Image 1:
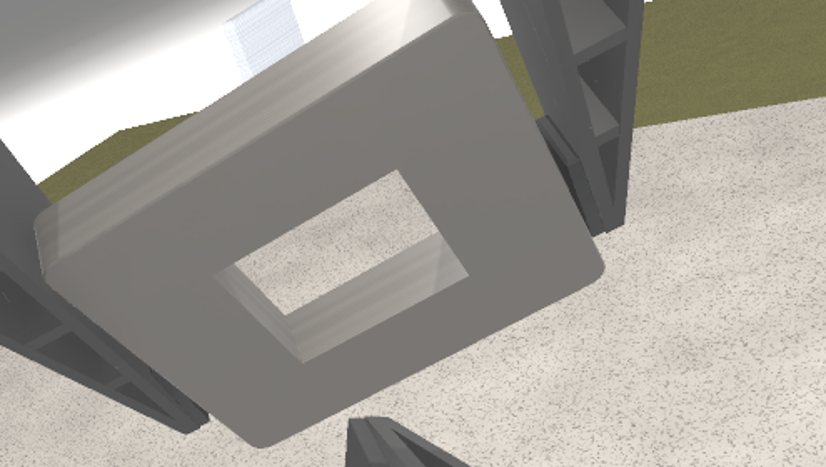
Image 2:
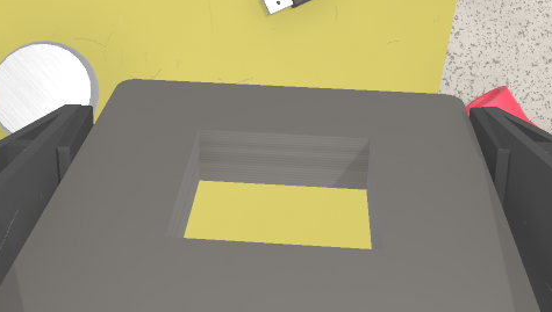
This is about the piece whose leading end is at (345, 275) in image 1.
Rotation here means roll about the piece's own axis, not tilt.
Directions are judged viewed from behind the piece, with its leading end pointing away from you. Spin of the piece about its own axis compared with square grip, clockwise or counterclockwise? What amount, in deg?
4° clockwise
